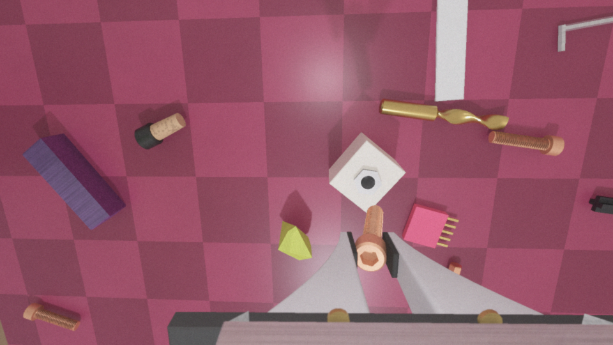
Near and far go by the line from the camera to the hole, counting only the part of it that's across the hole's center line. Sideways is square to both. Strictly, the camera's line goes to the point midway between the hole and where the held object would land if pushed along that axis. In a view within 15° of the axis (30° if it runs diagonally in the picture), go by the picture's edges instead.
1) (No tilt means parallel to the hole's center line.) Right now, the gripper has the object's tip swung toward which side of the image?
Right
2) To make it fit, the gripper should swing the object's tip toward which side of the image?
Left
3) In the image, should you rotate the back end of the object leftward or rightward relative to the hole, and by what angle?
Rightward, 10.7°
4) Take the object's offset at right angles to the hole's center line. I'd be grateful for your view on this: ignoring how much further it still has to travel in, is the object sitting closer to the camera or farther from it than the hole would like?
farther
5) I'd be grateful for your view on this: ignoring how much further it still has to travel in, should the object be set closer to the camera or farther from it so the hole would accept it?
closer
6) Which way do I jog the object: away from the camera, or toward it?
toward
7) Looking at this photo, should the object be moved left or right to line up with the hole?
It should be moved right.
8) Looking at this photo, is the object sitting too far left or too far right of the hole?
It's sitting too far left.
